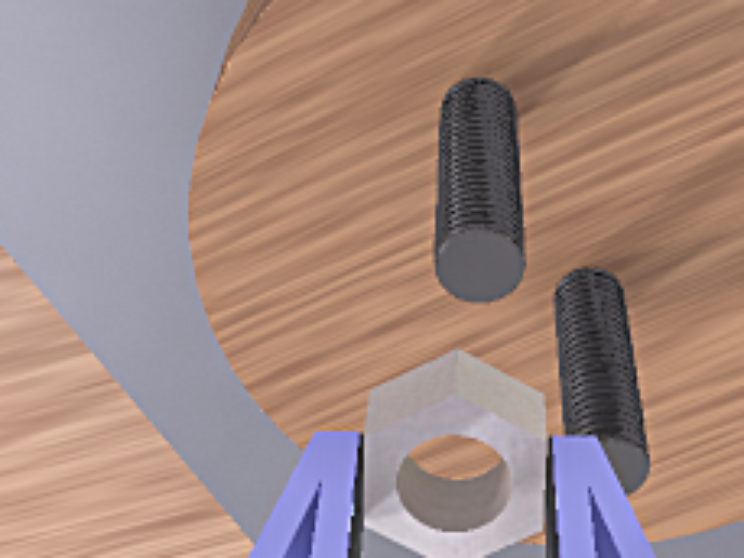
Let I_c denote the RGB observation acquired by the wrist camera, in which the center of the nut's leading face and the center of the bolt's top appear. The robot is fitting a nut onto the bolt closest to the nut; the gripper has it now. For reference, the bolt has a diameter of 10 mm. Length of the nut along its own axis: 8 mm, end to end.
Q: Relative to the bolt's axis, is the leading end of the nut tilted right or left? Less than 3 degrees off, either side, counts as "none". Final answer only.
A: none

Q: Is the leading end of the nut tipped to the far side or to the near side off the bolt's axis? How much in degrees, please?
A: 9 degrees to the far side

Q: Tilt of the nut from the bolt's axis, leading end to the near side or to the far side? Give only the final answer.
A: Far side

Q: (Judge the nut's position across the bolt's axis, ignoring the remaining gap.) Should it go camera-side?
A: Yes.

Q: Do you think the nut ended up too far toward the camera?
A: No

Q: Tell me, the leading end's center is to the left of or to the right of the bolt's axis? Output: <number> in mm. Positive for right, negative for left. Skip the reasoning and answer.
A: -2

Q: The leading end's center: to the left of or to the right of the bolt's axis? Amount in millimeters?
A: 2 mm left
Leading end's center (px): (456, 433)
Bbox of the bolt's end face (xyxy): [435, 230, 524, 304]
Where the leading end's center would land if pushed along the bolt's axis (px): (458, 285)
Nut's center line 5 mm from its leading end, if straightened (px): (455, 469)
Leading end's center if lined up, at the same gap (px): (480, 415)
